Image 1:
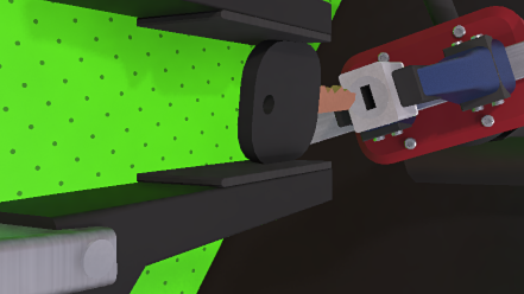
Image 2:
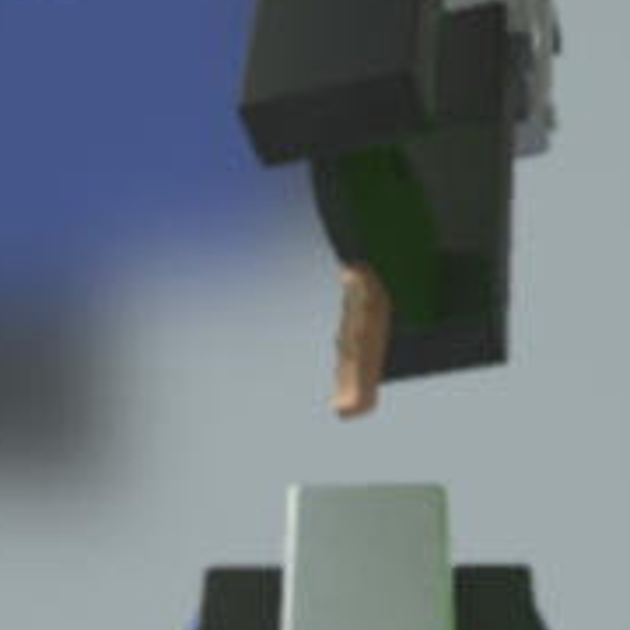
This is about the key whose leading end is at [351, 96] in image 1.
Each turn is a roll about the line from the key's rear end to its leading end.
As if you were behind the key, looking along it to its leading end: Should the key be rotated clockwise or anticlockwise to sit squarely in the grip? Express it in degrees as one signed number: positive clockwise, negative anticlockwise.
-8.2

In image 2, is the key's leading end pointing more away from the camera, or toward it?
Toward
